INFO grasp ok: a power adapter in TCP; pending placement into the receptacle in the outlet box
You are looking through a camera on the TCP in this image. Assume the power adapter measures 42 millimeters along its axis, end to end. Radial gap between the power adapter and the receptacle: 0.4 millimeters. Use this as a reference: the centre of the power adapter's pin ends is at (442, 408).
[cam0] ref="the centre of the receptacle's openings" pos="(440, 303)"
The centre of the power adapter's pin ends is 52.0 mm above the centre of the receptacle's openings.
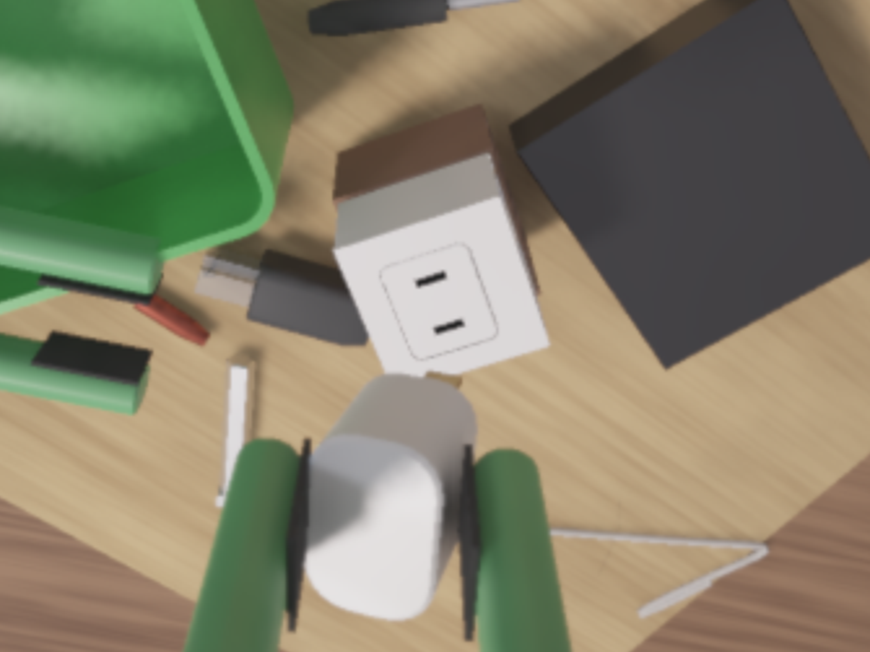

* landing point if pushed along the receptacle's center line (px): (431, 272)
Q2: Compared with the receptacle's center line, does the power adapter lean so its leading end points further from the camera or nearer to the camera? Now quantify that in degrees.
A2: further, 10°
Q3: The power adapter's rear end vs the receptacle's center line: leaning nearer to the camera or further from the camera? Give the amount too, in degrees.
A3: nearer, 10°
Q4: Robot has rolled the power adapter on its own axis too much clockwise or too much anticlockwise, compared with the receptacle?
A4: clockwise
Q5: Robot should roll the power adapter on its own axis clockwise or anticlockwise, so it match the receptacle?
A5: anticlockwise
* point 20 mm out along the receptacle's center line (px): (444, 350)
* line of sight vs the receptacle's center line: 29°
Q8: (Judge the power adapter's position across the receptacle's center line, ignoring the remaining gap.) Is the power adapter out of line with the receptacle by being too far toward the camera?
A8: Yes
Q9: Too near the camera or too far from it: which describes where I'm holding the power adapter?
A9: Too near the camera.
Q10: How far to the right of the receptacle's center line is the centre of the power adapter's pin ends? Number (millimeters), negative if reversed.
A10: -1.3
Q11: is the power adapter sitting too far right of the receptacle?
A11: no
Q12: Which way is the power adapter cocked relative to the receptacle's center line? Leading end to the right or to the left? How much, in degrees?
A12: right, 16°
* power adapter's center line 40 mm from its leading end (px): (373, 525)
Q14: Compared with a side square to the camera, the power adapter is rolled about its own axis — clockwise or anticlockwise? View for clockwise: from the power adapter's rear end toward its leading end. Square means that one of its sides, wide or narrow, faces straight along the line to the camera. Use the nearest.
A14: anticlockwise
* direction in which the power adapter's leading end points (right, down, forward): [0.31, -0.32, 0.89]
